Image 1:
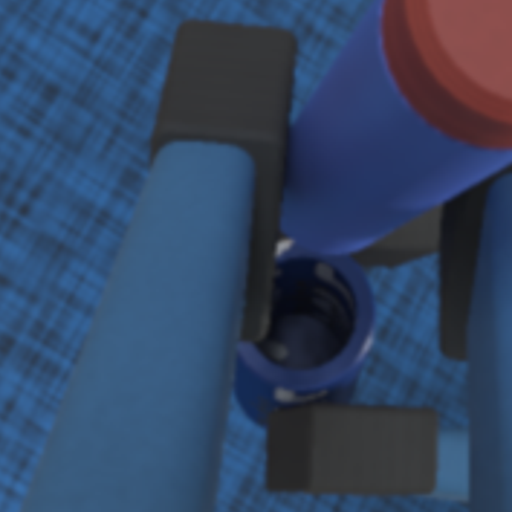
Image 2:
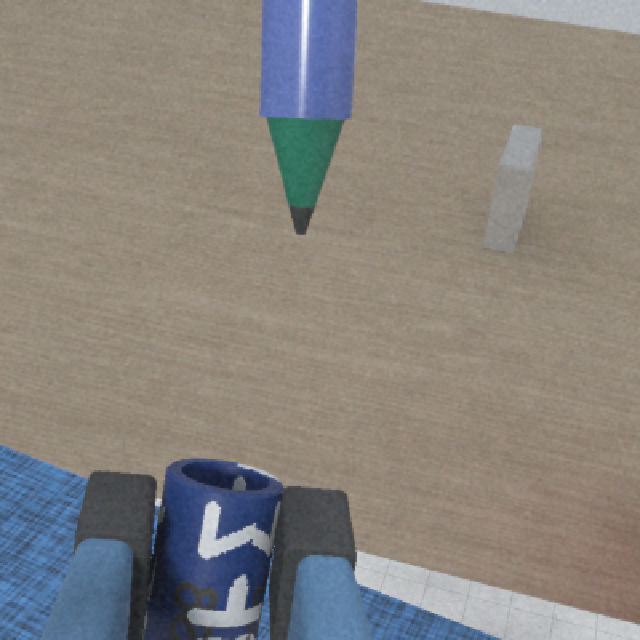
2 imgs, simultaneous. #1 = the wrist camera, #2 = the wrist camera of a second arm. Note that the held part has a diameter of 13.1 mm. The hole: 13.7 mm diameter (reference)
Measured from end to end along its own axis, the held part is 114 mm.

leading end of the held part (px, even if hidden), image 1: (317, 200)
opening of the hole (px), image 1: (301, 312)
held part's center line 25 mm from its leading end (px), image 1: (343, 176)
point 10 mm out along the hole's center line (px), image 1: (303, 296)
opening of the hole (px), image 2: (225, 475)
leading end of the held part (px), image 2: (300, 234)
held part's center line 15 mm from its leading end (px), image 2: (305, 128)
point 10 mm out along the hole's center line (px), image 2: (236, 412)
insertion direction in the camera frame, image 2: [-0.17, 0.97, 0.18]
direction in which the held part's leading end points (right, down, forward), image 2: [-0.04, 0.96, 0.26]
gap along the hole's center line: 37.7 mm
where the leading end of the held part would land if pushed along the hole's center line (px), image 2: (256, 481)
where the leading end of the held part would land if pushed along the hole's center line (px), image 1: (308, 274)

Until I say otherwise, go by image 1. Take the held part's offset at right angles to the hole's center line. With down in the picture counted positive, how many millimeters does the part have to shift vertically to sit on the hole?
4.7 mm

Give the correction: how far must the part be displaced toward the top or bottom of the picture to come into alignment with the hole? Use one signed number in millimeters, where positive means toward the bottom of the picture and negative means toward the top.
+4.7 mm

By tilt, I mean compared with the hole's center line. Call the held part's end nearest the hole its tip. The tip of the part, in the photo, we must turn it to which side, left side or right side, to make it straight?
right

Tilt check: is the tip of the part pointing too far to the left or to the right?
left

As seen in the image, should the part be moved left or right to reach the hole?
Left

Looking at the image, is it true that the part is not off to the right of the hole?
No

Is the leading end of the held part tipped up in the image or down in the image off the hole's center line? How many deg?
8 degrees up

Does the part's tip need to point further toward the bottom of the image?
Yes

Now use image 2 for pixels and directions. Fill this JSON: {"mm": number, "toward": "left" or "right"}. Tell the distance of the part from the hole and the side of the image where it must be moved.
{"mm": 4.7, "toward": "left"}

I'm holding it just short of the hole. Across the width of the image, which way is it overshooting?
To the right.
